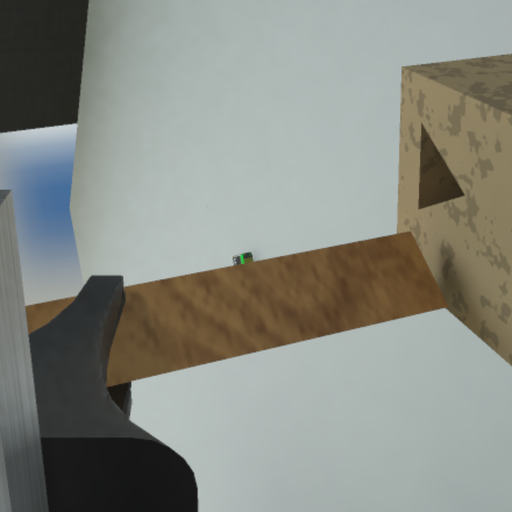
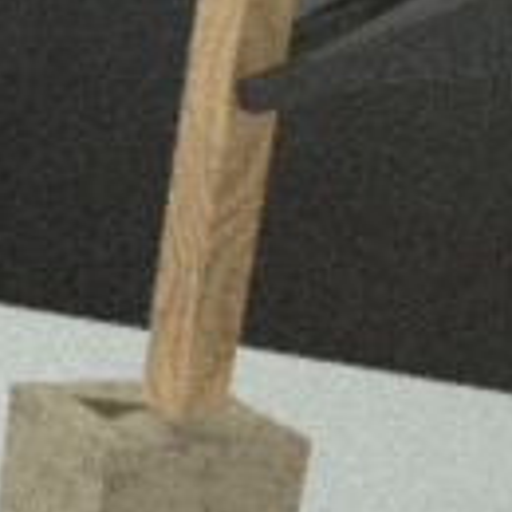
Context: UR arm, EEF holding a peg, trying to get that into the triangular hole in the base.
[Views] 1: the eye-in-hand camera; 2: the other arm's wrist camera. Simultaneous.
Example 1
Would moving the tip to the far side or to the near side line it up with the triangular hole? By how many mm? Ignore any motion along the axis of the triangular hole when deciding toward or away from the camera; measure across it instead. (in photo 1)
near side, 4 mm

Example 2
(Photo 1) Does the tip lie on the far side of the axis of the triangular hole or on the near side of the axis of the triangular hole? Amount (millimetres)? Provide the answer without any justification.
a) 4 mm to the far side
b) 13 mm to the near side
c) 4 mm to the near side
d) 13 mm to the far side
a

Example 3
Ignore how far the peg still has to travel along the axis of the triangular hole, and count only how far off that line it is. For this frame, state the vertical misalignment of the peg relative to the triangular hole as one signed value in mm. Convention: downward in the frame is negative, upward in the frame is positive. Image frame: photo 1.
-15 mm

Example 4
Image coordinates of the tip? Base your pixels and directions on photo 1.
(421, 281)

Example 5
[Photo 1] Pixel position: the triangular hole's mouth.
(434, 175)

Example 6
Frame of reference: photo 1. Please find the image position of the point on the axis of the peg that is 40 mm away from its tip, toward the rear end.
(164, 337)

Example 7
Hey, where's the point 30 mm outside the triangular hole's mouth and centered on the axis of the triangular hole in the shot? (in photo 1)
(248, 207)

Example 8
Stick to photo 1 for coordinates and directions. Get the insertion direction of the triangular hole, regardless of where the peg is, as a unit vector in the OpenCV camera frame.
[0.93, -0.12, 0.35]

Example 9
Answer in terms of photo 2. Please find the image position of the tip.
(181, 410)

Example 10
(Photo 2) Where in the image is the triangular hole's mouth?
(110, 406)

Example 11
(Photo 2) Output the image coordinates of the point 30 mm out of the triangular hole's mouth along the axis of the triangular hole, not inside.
(137, 215)

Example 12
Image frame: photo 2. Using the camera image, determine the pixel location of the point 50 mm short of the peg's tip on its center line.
(235, 65)

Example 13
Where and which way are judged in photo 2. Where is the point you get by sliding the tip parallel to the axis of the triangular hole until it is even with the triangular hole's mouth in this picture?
(177, 434)

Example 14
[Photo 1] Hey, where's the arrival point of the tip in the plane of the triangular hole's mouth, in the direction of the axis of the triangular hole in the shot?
(443, 276)
